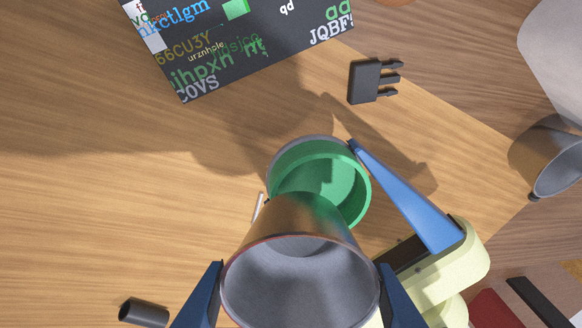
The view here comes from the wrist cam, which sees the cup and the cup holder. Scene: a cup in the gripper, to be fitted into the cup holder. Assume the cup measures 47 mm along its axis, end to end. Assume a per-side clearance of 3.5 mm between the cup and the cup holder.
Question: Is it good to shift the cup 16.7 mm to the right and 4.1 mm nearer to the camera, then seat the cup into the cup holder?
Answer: No. Tilt the cup's back end 8° to the right, pivoting on its leading end. Then make that move, and push it straight in.

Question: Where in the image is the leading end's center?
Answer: (299, 226)

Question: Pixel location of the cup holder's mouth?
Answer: (321, 200)

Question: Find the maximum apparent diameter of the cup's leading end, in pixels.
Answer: 86

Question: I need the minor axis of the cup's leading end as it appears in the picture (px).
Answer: 66

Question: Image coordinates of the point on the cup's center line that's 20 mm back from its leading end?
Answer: (299, 252)

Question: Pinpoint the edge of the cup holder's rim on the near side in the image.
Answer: (311, 160)

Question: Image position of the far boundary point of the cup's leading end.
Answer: (309, 256)

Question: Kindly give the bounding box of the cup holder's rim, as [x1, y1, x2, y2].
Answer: [275, 158, 366, 236]

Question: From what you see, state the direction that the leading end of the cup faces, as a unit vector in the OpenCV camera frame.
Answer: [0.03, -0.49, 0.87]

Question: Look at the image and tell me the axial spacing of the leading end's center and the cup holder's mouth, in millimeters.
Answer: 13.3

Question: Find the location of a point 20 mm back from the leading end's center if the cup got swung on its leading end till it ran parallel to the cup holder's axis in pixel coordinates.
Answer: (304, 250)
